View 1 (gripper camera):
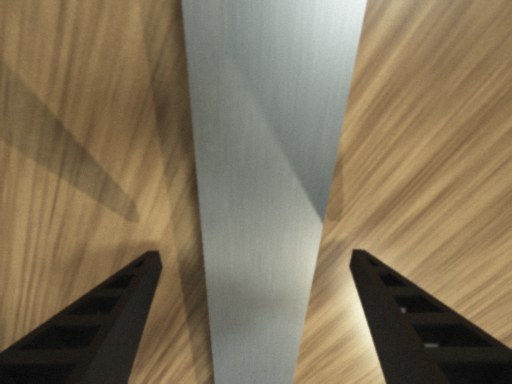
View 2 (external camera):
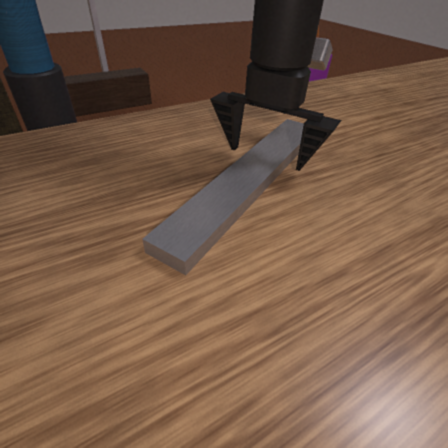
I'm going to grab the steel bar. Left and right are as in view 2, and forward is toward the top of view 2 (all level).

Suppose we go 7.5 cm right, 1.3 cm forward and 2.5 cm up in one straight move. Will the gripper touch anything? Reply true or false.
false
